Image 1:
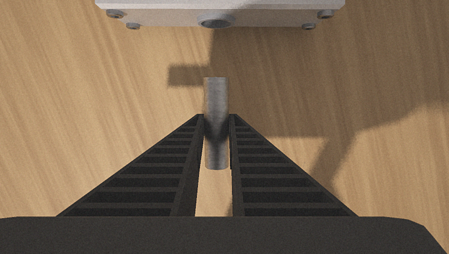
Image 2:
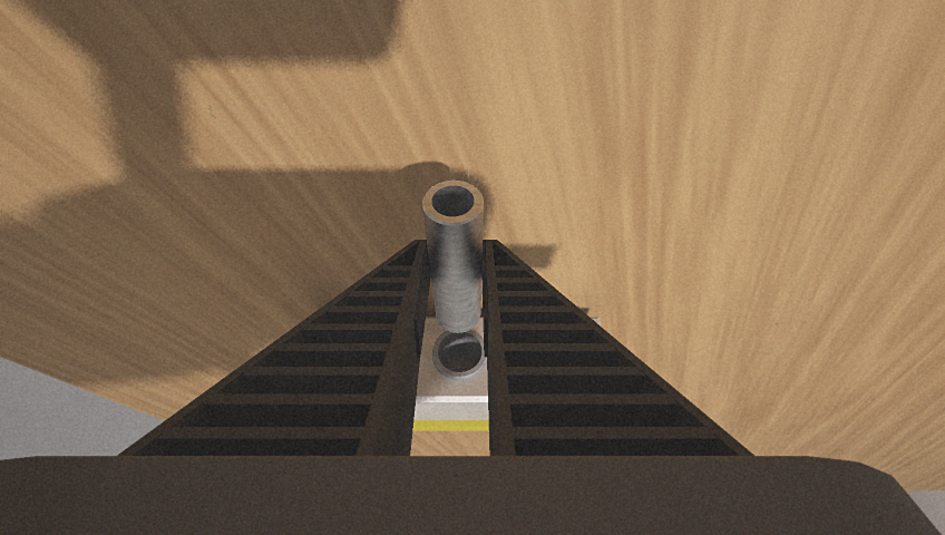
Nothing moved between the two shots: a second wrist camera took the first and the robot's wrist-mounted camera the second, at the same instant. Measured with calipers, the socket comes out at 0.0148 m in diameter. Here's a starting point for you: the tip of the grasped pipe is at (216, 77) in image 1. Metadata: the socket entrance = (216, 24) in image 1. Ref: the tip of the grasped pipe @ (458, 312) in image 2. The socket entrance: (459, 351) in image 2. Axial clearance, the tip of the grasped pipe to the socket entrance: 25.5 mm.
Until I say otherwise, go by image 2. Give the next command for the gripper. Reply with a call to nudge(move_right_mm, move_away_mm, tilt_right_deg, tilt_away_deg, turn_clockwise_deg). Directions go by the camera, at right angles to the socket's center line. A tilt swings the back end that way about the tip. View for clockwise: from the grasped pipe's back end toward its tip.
nudge(0.0, 0.1, 0, 0, 0)
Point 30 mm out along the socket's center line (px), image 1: (216, 86)
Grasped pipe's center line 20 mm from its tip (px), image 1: (216, 116)
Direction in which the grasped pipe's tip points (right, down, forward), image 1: [0.00, -0.99, -0.17]
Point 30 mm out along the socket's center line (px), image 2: (457, 304)
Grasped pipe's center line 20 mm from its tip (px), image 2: (456, 273)
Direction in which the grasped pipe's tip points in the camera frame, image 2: [0.00, 0.58, 0.81]
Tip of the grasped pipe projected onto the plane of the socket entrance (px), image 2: (459, 351)
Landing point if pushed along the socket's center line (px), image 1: (216, 24)
